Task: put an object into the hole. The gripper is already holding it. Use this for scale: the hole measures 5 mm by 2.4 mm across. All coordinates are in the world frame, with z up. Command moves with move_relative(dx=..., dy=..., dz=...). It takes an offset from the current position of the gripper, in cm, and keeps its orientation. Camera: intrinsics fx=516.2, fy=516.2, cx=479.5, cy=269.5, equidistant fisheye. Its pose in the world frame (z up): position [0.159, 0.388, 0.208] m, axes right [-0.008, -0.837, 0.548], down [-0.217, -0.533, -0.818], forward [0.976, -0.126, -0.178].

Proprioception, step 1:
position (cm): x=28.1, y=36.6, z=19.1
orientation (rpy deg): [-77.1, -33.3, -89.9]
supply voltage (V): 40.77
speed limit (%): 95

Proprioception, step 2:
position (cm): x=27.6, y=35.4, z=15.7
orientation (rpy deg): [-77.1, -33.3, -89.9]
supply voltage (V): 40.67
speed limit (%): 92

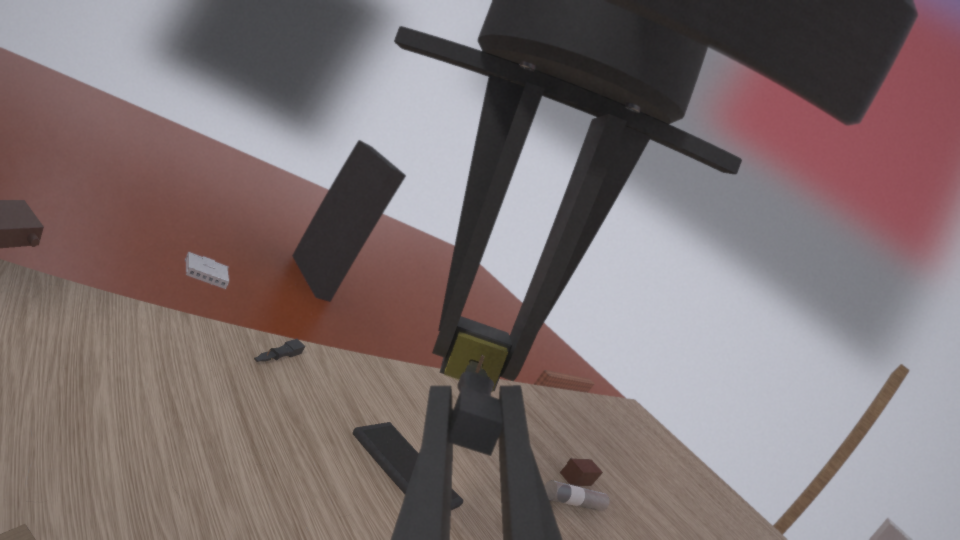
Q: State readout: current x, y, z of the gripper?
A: x=27.6, y=35.4, z=15.7
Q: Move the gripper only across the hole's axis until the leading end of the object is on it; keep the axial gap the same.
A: move_relative(dx=0.0, dy=0.0, dz=0.0)
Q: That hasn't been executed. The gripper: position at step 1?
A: x=28.1, y=36.6, z=19.1
